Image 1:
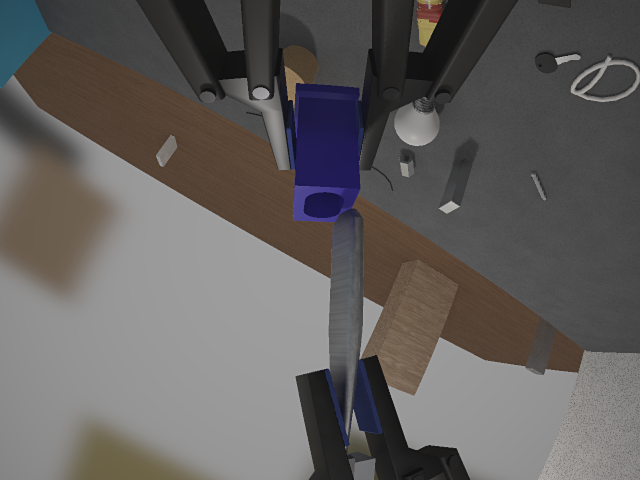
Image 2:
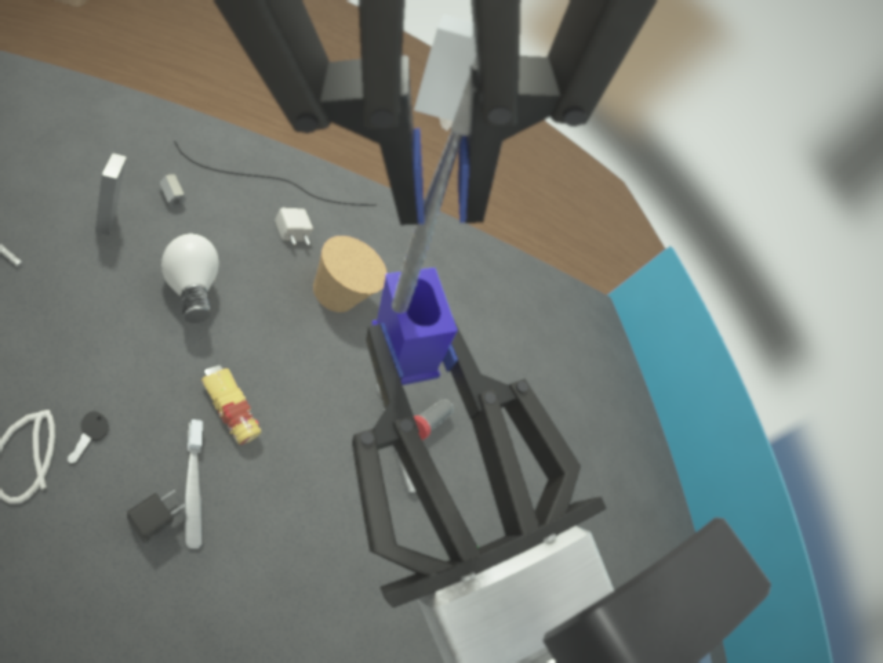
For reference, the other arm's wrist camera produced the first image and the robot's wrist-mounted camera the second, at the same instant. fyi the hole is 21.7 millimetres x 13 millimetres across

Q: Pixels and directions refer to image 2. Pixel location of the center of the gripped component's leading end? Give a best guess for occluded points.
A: x=399, y=302
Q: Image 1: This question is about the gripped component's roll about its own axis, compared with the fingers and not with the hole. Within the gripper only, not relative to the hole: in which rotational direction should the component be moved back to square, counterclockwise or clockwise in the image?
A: Counterclockwise
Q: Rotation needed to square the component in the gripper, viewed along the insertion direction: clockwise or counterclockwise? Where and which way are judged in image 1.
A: Counterclockwise
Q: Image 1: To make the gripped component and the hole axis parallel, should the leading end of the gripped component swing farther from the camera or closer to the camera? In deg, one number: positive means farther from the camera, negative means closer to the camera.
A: 0
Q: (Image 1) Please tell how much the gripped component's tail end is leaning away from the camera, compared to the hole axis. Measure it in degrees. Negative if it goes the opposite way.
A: 0
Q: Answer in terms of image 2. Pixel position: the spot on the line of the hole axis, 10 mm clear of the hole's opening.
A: x=425, y=286
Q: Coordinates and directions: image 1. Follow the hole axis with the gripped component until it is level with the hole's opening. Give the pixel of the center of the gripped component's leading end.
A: x=347, y=206
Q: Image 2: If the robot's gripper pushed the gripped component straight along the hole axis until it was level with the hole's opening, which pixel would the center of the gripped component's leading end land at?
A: x=399, y=306
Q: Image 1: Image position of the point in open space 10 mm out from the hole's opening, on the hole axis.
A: x=323, y=233
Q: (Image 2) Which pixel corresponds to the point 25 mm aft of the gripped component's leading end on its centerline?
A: x=413, y=260
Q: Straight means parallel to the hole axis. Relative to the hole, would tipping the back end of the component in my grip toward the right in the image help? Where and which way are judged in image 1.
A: Yes
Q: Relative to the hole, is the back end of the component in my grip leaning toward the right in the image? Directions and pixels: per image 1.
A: No
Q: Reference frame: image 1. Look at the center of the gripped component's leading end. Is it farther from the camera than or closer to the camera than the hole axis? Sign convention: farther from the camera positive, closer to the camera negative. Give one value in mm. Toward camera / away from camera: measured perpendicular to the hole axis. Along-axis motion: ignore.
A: 0.7
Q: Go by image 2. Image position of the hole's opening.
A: x=420, y=301
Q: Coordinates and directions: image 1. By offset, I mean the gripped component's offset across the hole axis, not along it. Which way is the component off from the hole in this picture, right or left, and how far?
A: Right, 8.5 mm
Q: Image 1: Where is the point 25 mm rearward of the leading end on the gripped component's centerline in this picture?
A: x=346, y=285
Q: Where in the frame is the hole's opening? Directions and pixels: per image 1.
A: x=323, y=206
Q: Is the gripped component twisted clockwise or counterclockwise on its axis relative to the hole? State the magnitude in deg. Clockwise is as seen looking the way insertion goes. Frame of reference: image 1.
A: 26° clockwise
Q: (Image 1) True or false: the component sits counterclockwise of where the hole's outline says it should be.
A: False.
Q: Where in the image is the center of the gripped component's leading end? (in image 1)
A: x=348, y=212
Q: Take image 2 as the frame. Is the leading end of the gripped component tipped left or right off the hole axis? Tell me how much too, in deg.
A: 2° left
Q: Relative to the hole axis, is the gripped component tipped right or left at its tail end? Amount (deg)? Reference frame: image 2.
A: 2° right
